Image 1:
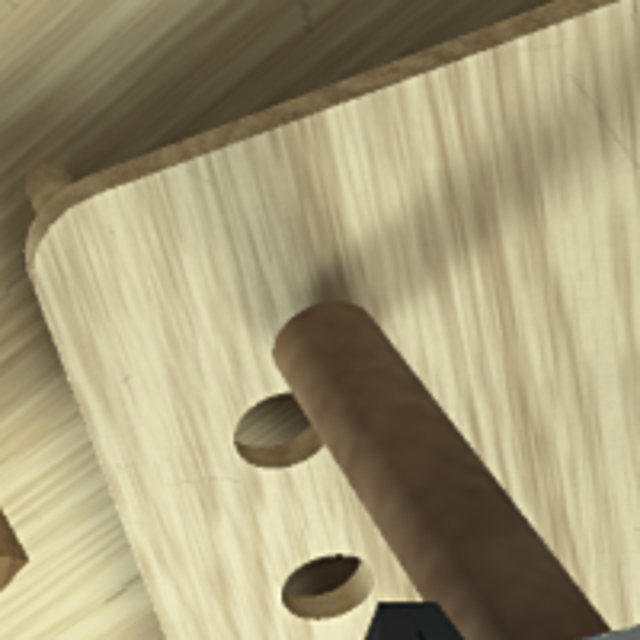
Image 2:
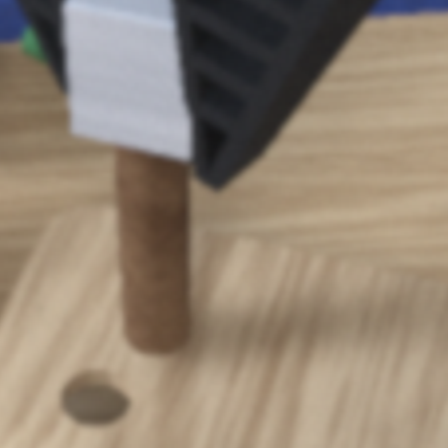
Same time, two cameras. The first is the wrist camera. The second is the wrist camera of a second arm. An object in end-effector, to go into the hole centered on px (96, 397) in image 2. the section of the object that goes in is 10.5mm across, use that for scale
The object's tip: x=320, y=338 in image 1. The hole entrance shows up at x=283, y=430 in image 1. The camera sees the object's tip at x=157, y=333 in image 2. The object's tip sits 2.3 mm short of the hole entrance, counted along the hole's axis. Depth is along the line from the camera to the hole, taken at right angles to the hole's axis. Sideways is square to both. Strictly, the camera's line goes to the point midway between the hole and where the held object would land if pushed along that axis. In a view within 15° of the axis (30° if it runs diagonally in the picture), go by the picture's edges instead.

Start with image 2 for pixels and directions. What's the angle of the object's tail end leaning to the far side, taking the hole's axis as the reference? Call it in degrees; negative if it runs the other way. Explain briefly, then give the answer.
Tip at x=157, y=333
50 mm back along its center line: x=150, y=102
If it were straight, that would be at x=147, y=103
The difference has a component of 1.3 px to the far side
At about 5.19 px/mm, that's 1.3 / 5.19 = 0.3 mm
Its tail end leans asin(0.3 / 50) = 0° that way
Answer: 0
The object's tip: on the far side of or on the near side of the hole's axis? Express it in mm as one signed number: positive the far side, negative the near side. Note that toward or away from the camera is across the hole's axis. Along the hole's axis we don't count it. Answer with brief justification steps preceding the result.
Image 2: tip at x=157, y=333, hole at x=96, y=397
Image 1: tip at x=320, y=338, hole at x=283, y=430
Let g be the gap along the axis, d the offset away from image 2's camera, and s the offset to the right in image 2
s ≈ 9.9 mm
In image 2 it looks 9.2 mm out along the axis: 0.59 g + 0.81 d - 0.02 s = 9.2
In image 1 it looks -6.8 mm out along the axis: 0.7 g - 0.7 d - 0.14 s = -6.8
Solving: g = 2.2 mm, d = 10.0 mm
Answer: 10.0
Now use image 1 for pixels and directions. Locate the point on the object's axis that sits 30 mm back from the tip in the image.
x=458, y=536
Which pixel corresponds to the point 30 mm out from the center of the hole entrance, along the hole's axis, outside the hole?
x=402, y=634
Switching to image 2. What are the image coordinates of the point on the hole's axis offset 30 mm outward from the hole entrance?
x=84, y=271
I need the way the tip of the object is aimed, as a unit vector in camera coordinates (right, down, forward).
[-0.07, 0.71, 0.70]
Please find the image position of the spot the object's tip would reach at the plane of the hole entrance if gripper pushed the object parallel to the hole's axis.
x=157, y=342
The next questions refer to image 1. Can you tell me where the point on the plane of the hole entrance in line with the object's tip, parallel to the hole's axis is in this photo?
x=312, y=326
